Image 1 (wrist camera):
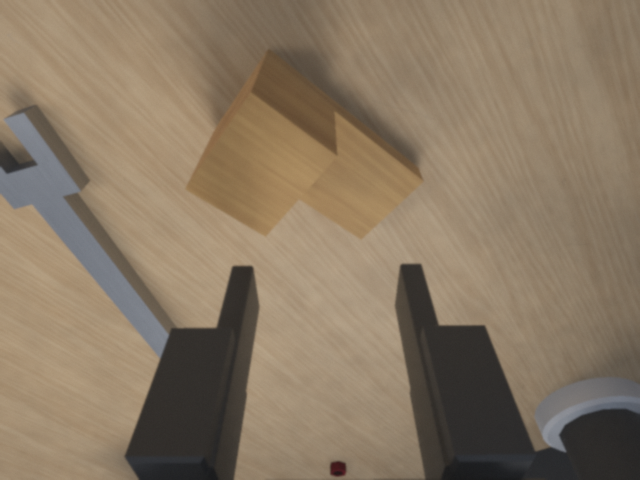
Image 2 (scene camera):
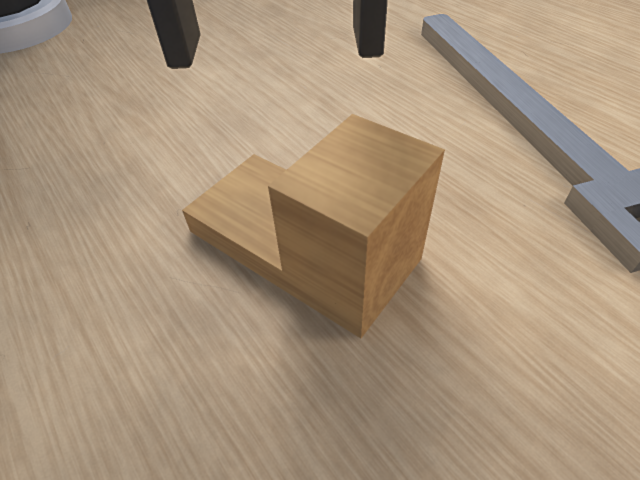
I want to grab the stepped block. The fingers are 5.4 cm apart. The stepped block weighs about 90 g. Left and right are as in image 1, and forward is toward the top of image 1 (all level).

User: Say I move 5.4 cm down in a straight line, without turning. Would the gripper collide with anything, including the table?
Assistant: Yes.
